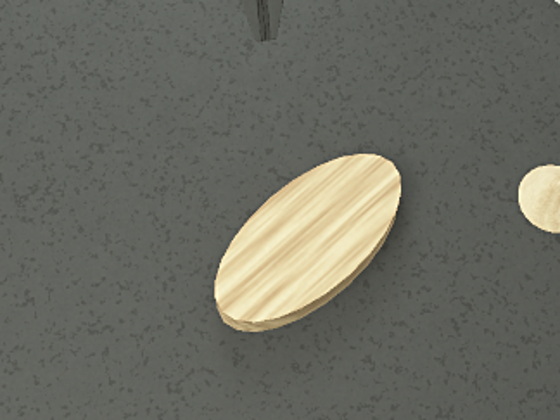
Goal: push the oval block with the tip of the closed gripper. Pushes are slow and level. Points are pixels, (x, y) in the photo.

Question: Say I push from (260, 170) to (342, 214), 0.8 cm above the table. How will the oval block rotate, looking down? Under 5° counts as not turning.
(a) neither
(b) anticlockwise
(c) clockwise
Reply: c
